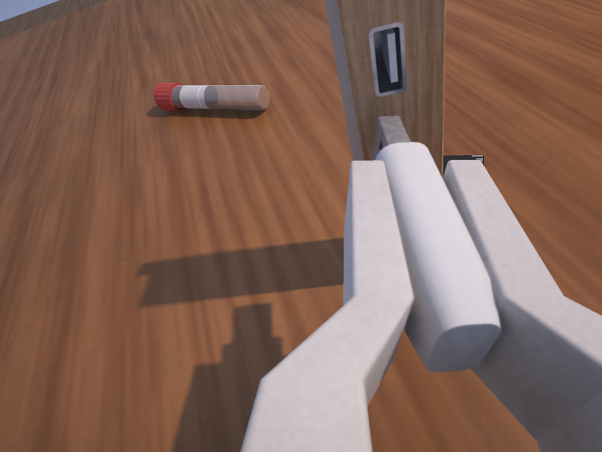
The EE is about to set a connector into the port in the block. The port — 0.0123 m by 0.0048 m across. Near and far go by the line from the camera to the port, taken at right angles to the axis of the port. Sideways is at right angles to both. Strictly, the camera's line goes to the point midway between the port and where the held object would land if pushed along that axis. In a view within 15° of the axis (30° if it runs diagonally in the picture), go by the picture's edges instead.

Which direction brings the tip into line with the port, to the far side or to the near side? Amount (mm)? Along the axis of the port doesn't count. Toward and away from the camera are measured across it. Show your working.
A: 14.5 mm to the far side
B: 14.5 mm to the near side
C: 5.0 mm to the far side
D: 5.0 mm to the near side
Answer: Tip at (384, 140), port at (388, 61)
Gap along the axis ≈ 3.8 mm
Pushed straight in, it lands at (381, 130)
Its miss has a component of 62.8 px to the far side
Scale that way ≈ 4.32 px/mm
Offset = 62.8 / 4.32 = 14.5 mm
=> B
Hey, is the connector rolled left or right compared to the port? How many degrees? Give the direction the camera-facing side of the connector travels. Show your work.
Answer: Across its tip, its midline runs from (373, 141) to (394, 140)
Matched to the port, that would run from (373, 143) to (394, 138)
So it's rolled about 13° right
=> right, 13 degrees
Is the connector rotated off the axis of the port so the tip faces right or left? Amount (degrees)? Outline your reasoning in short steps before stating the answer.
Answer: Tip at (384, 140)
30 mm back along its center line: (423, 247)
If it were straight, that would be at (409, 249)
The difference has a component of 13.5 px right
At about 6.45 px/mm, that's 13.5 / 6.45 = 2.1 mm
Its back end leans asin(2.1 / 30) = 4° that way, so its tip points left
=> left, 4 degrees
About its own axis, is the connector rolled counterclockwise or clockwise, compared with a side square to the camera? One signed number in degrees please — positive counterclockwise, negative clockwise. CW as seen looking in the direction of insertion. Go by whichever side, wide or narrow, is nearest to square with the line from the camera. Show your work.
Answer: Across its tip, its midline runs from (373, 141) to (394, 140)
Square to the camera, that would run from (374, 145) to (394, 136)
So it's rolled about 24° clockwise
=> -24
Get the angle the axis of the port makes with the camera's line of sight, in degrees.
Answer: 27 degrees
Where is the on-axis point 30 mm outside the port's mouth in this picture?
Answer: (419, 158)
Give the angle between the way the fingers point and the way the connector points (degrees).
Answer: 4 degrees
